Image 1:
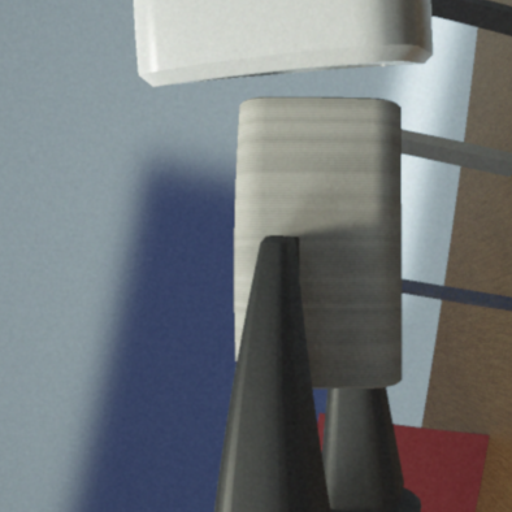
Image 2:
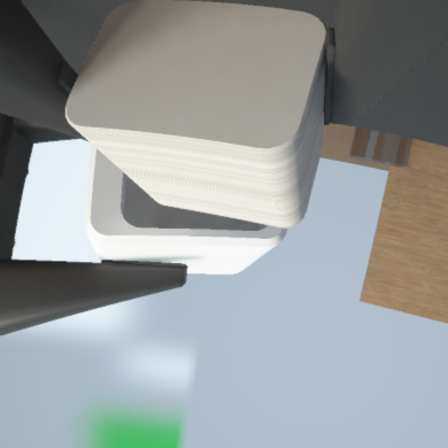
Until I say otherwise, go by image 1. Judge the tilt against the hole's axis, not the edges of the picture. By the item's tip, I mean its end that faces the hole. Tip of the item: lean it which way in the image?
Left
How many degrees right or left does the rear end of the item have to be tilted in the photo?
6° right.
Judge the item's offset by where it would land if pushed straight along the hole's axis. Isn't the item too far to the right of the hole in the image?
Yes
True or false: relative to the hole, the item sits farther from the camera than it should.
True
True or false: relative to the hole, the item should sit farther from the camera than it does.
False
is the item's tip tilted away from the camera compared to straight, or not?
yes
